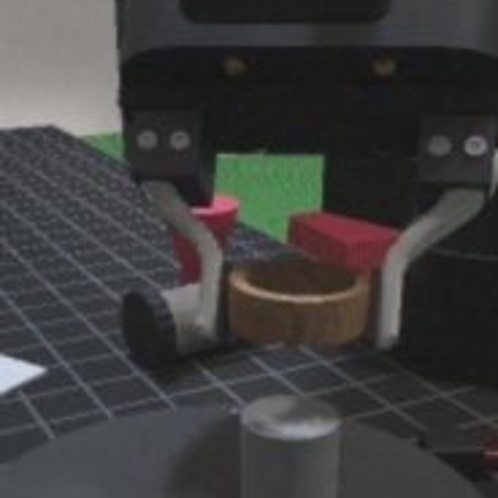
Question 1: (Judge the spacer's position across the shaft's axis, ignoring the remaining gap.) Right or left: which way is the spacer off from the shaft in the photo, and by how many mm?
Right, 1.0 mm
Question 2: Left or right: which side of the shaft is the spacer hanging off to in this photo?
right
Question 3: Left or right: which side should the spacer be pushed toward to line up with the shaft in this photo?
left
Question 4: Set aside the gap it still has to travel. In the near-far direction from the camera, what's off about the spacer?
It's too far from the camera.
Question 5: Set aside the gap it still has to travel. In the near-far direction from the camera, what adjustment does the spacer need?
Move it nearer the camera.
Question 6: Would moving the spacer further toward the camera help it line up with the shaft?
Yes
